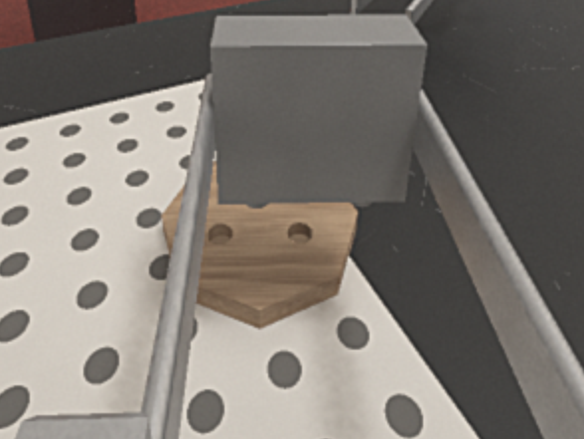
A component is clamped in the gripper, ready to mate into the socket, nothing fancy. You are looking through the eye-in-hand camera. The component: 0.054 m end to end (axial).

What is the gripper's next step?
Move the component 15 mm left and 25 mm away from the camera. Then guide it straight in.
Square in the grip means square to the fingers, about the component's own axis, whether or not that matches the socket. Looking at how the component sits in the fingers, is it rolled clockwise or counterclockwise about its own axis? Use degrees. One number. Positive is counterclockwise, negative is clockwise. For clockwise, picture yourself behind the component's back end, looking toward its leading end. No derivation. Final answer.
0
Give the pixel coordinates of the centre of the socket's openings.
(260, 232)
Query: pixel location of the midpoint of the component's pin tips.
(308, 198)
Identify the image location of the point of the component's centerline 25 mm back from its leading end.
(311, 126)
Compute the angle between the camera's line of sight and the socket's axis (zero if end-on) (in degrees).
42
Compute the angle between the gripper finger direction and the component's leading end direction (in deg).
90
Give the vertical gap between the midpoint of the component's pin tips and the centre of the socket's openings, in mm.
42
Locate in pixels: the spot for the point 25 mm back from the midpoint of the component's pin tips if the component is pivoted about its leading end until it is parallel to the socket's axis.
(311, 126)
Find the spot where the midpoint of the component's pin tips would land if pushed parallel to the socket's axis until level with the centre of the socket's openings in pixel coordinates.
(303, 298)
